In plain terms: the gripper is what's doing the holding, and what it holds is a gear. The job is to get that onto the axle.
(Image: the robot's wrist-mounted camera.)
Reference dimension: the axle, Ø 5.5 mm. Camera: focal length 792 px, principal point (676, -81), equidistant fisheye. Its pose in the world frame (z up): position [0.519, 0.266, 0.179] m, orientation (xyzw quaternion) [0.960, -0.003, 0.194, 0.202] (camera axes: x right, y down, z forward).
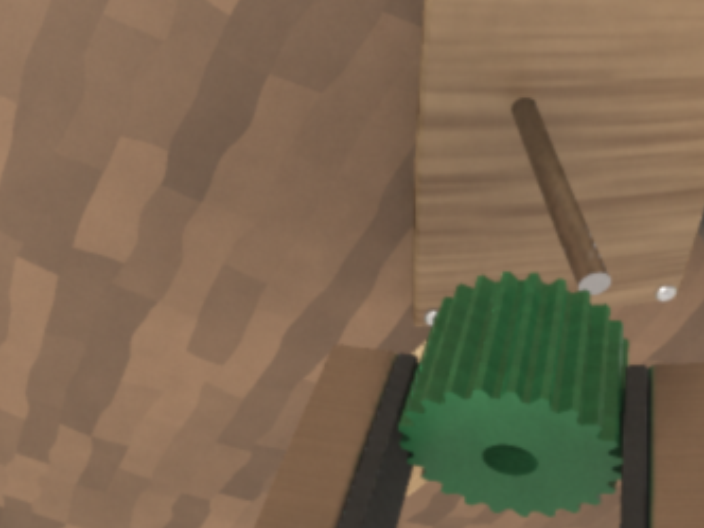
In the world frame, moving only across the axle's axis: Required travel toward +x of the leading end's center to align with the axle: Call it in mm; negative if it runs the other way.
16

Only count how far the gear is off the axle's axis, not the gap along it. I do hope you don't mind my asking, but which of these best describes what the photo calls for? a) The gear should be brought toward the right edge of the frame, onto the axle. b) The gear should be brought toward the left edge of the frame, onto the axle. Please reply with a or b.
a

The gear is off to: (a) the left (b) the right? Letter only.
a

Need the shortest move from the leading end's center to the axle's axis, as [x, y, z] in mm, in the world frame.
[15.7, -18.8, 0.0]

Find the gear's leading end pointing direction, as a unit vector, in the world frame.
[0.36, -0.13, -0.92]

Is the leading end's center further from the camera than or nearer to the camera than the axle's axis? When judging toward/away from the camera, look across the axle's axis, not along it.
nearer

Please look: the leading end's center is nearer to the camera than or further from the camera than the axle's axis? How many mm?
nearer, 22 mm

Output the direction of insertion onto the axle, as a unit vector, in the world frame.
[0.00, 0.00, -1.00]

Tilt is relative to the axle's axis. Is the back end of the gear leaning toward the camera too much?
Yes

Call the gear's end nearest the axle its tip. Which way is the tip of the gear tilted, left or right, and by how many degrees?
Right, 19 degrees

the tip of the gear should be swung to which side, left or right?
left

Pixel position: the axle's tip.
(594, 284)

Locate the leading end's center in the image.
(530, 343)

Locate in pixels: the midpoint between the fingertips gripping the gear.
(524, 385)

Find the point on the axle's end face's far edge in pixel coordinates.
(598, 293)

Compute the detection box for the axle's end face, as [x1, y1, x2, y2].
[578, 272, 610, 295]

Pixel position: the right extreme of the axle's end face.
(610, 278)

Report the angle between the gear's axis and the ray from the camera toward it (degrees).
47°

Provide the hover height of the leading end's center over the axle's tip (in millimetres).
23 mm

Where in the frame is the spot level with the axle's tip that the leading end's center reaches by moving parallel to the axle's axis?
(492, 221)
